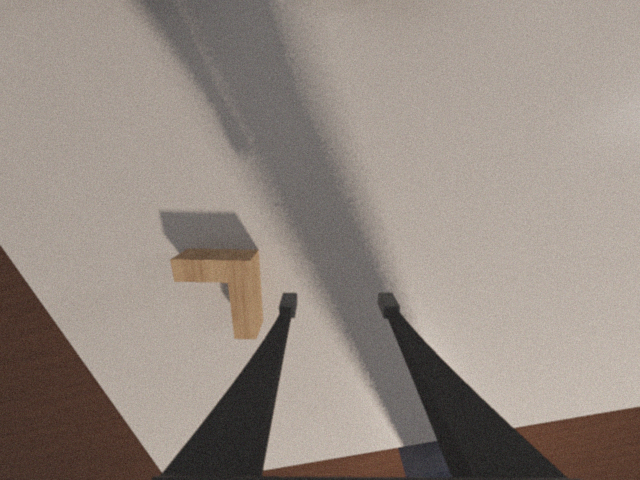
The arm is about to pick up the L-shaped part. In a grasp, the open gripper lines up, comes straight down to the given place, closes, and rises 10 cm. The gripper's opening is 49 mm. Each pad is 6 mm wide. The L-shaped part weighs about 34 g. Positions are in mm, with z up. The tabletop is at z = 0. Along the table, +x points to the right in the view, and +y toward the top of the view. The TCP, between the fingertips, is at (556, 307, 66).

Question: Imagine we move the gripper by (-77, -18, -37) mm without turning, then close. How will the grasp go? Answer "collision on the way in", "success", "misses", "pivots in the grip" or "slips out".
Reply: misses

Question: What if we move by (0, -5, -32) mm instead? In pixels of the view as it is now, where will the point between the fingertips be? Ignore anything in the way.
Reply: (334, 280)

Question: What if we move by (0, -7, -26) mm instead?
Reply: (334, 287)

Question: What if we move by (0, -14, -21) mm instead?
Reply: (335, 300)

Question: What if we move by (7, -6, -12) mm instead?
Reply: (346, 296)

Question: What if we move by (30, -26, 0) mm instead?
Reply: (383, 334)

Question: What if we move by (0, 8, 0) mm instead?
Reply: (337, 287)
